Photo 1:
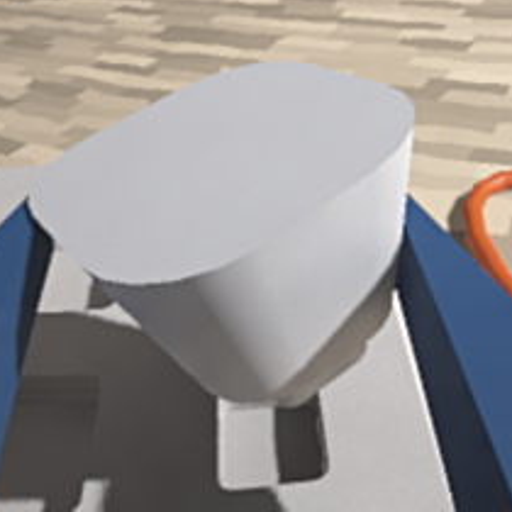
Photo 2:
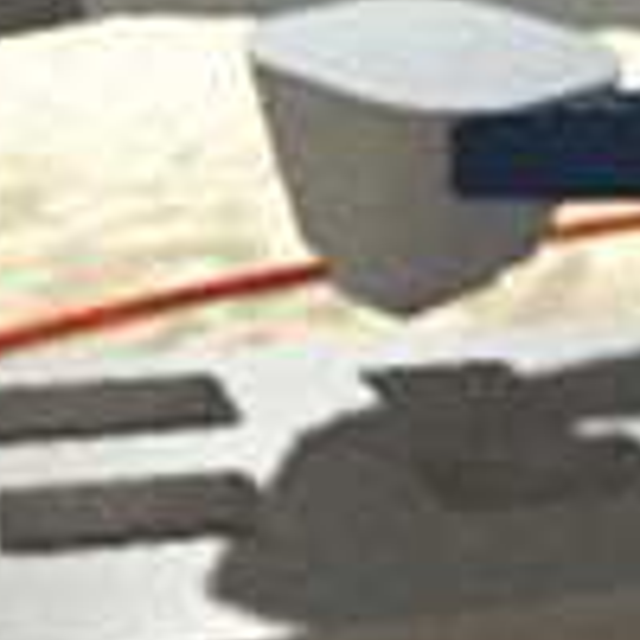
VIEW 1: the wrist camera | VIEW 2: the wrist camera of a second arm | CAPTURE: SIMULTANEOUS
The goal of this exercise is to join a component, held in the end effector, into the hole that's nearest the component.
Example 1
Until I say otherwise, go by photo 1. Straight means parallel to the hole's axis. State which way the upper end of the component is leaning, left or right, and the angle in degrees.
Left, 11 degrees

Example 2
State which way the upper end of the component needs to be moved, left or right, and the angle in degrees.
Right, 11 degrees

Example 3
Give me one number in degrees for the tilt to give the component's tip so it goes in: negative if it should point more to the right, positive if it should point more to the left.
+11°

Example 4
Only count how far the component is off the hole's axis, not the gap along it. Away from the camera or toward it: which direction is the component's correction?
Toward the camera.

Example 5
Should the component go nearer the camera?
Yes

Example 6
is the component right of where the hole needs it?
yes

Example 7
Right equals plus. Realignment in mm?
-4.4 mm

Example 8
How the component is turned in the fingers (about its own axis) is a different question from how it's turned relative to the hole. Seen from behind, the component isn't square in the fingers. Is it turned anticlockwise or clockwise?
anticlockwise

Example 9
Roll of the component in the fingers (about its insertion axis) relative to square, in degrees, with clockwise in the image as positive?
-31°

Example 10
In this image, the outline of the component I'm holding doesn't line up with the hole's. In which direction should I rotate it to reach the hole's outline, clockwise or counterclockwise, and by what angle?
Clockwise, 31°.

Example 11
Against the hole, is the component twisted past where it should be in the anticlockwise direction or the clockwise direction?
anticlockwise

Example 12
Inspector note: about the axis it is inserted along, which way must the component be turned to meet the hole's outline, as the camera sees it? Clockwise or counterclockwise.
clockwise
